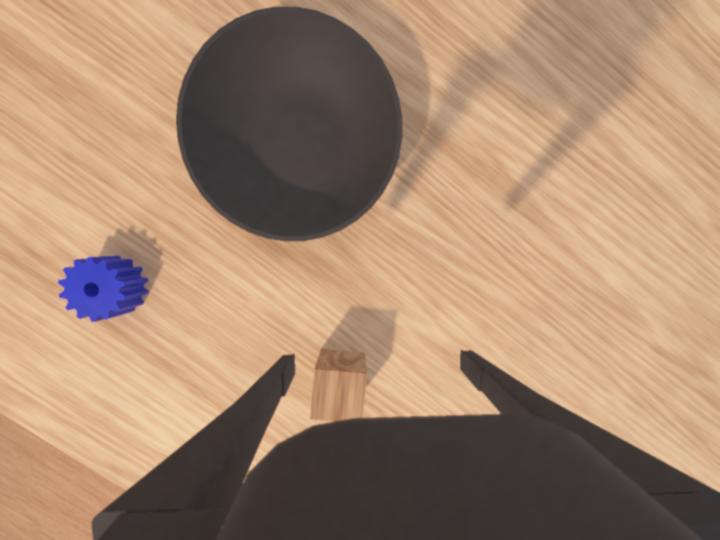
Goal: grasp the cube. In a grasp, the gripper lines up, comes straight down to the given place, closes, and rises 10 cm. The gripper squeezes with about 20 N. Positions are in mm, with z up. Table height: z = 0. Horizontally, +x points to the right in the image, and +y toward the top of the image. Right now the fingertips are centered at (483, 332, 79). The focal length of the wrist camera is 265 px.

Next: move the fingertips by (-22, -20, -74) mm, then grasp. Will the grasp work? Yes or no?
No

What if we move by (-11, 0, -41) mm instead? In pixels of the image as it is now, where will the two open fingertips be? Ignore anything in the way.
(292, 333) and (415, 330)

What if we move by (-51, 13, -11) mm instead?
(194, 328) and (349, 325)

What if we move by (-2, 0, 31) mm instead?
(270, 403) and (490, 397)
